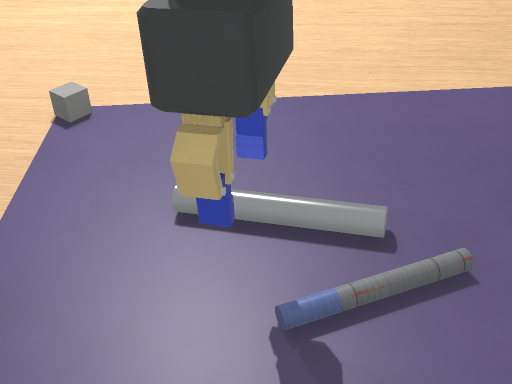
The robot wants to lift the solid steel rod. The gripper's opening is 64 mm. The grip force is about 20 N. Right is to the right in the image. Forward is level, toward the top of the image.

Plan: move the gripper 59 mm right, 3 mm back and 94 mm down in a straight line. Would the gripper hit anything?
Yes.
